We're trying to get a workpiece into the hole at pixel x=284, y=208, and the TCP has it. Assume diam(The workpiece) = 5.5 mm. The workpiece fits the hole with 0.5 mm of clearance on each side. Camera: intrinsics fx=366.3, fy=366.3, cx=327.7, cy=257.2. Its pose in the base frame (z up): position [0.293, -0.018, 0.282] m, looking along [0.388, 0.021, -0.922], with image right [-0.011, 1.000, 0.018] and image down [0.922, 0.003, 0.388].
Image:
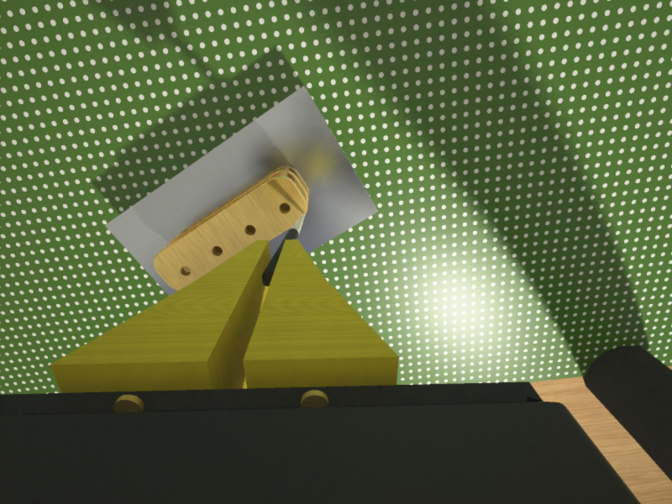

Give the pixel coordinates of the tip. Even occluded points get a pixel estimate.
[304, 213]
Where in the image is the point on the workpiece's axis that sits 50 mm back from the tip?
[287, 244]
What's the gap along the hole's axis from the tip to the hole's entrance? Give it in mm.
0.2 mm
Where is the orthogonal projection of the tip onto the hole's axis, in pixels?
[284, 208]
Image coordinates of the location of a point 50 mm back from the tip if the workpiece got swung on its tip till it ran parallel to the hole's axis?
[299, 243]
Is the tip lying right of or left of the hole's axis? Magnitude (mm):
Right, 11.8 mm
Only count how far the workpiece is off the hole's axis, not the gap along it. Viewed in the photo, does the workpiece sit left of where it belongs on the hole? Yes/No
No
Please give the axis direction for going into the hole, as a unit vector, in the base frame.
[0.00, 0.00, -1.00]
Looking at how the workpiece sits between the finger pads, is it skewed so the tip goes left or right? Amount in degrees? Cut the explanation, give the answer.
Right, 6.5 deg
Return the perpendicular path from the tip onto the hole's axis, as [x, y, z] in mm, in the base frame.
[-3.0, -11.4, 0.0]
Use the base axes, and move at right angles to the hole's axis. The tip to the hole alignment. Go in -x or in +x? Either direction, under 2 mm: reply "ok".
-x
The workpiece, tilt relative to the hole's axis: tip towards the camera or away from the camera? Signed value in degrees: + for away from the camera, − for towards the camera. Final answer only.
-1.9
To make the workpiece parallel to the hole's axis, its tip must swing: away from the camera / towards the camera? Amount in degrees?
Away, 1.9 deg
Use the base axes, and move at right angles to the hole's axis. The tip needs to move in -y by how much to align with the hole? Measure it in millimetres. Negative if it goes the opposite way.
11.4
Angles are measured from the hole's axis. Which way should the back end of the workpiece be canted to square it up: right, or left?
It should be canted right.
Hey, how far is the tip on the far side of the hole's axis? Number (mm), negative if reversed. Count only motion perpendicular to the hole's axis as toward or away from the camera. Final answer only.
0.0
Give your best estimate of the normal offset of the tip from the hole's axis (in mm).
11.8 mm
